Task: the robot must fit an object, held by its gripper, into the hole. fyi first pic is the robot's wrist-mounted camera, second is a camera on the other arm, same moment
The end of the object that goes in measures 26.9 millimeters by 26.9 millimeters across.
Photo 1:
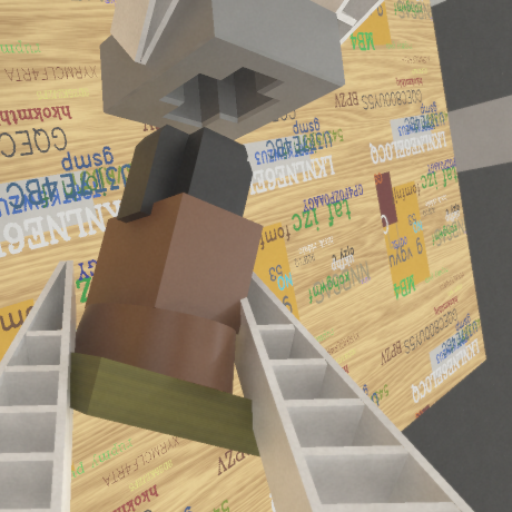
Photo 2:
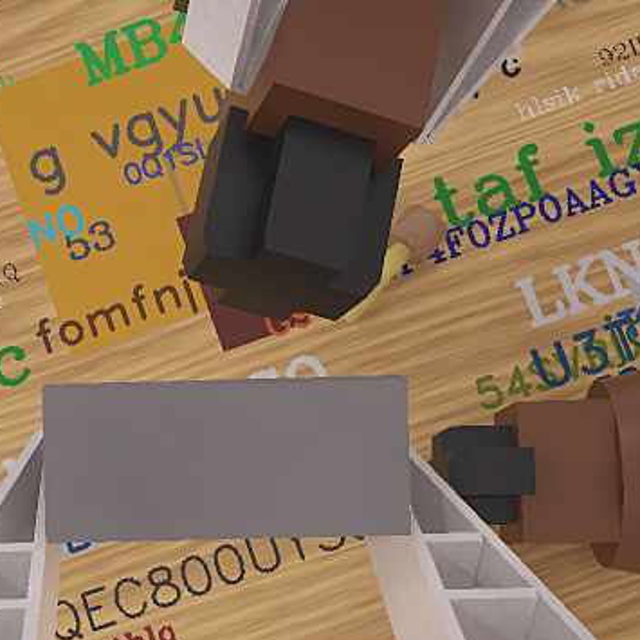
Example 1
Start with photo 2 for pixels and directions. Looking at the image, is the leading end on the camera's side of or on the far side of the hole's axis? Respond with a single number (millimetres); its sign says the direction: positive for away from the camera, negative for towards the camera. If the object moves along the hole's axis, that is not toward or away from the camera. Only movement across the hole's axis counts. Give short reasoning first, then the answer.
Photo 2: leading end at (274, 288), hole at (213, 392)
Photo 1: leading end at (196, 149), hole at (220, 100)
Let g be the gap along the axis, d the offset away from photo 2's camera, and s the offset to the right in photo 2
s ≈ 9.4 mm
In photo 2 it looks 15.0 mm out along the axis: 1.0 g - 0.08 d = 15.0
In photo 1 it looks -6.8 mm across the axis (right is positive): -0.81 d - 0.58 s = -6.8
Solving: g = 15.1 mm, d = 1.7 mm
So: 1.7

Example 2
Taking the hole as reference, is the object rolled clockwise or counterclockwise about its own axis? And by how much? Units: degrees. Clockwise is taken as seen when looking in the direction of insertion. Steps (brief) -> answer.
Across its leading end, its midline runs from (197, 266) to (350, 310)
Matched to the hole, that would run from (194, 271) to (355, 305)
So it's rolled about 10° counterclockwise
So: 10 degrees counterclockwise

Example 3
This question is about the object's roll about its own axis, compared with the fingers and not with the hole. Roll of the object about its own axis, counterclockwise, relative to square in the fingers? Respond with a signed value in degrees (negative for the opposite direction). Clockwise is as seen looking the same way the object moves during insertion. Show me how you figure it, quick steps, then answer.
Across its leading end, its midline runs from (197, 266) to (350, 310)
Square in the fingers, that would run from (213, 255) to (330, 318)
So it's rolled about 25° clockwise
So: -25

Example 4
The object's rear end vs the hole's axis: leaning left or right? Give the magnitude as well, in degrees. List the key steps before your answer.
Leading end at (274, 288)
30 mm back along its center line: (312, 106)
If it were straight, that would be at (270, 84)
The difference has a component of 44.1 px right
At about 6.76 px/mm, that's 44.1 / 6.76 = 6.5 mm
Its rear end leans asin(6.5 / 30) = 13° that way, so its leading end points left
So: 13 degrees right

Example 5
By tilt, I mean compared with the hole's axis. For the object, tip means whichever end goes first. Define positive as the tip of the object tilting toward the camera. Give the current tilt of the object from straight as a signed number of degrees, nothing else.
12

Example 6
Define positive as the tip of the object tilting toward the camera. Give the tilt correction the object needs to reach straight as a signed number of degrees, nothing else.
-12

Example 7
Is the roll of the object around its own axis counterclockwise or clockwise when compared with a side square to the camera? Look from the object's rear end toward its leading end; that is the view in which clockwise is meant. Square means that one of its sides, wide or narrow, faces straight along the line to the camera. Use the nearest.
counterclockwise

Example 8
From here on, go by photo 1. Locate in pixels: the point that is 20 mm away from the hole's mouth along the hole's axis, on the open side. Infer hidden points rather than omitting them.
(226, 173)

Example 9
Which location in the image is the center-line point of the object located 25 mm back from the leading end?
(172, 244)

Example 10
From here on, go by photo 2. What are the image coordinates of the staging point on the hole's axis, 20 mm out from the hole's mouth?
(209, 256)

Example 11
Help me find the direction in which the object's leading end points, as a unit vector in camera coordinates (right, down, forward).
[-0.22, 0.96, -0.17]

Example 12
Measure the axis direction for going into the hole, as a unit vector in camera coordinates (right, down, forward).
[0.02, 1.00, 0.01]

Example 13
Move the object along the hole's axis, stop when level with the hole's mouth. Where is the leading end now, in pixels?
(276, 390)

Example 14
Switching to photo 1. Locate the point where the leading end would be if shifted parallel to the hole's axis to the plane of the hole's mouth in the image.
(191, 93)
